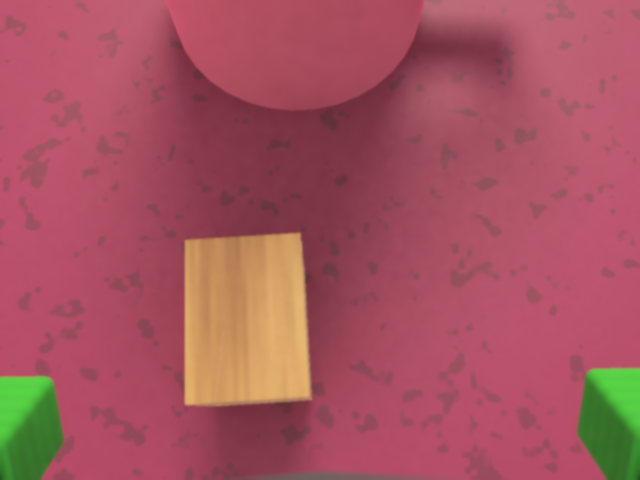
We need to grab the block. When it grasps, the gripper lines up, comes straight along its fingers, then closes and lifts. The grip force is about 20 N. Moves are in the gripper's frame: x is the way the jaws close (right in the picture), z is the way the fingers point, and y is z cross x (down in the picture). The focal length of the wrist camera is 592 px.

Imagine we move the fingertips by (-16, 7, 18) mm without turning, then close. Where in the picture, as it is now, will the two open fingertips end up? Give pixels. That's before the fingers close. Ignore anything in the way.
(16, 387) and (444, 381)

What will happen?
The fingers miss it, and close on air.
